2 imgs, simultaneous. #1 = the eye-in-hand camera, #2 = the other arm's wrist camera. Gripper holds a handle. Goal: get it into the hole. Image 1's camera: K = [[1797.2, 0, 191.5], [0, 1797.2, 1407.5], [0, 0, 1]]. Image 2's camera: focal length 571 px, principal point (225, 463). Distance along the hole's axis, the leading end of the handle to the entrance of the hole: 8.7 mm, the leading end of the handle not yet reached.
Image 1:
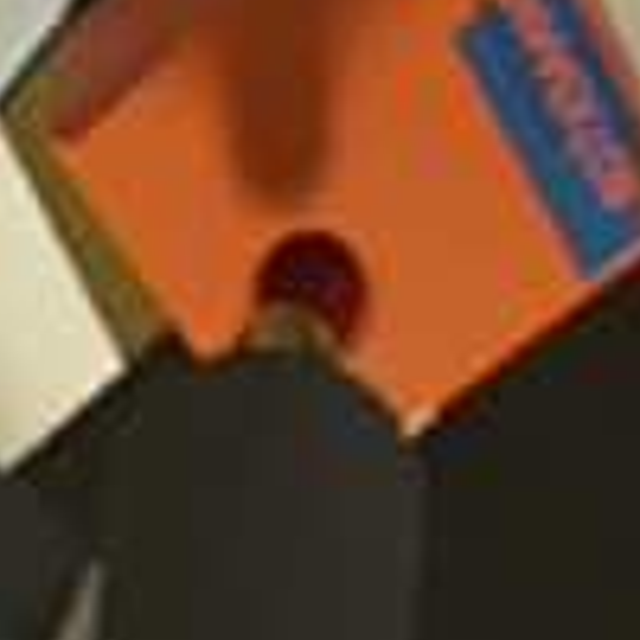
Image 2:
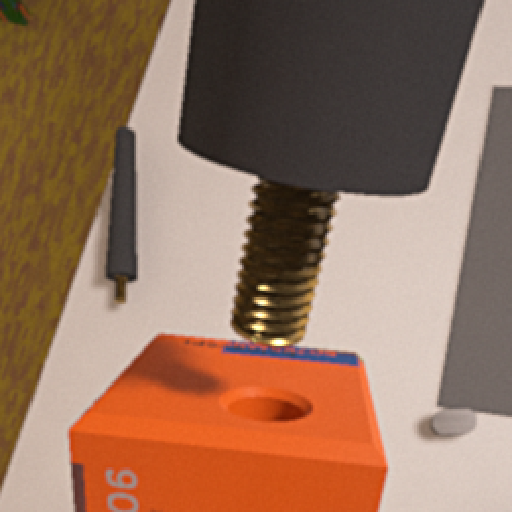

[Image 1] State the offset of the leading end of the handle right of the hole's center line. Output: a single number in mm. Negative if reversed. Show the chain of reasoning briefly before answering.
Leading end at (281, 358), hole at (309, 298)
Gap along the axis ≈ 8.7 mm
Pushed straight in, it lands at (281, 309)
Its miss has a component of 27.6 px left
Scale that way ≈ 13.45 px/mm
Offset = 27.6 / 13.45 = 2.1 mm
=> -2.1
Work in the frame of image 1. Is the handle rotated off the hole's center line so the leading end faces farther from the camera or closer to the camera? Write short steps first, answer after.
Leading end at (281, 358)
20 mm back along its center line: (260, 542)
If it were straight, that would be at (279, 488)
The difference has a component of 56.7 px farther from the camera
At about 15.39 px/mm, that's 56.7 / 15.39 = 3.7 mm
Its tail end leans asin(3.7 / 20) = 11° that way, so its leading end points closer to the camera
=> Closer
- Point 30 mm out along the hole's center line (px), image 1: (311, 485)
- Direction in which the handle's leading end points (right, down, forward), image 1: [0.09, -0.88, 0.46]
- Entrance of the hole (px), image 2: (266, 402)
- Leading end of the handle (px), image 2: (266, 330)
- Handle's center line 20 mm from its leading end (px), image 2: (315, 100)
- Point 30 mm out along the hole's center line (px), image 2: (298, 82)
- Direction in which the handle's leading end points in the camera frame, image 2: [-0.15, 0.77, 0.61]
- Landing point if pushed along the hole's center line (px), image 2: (259, 409)
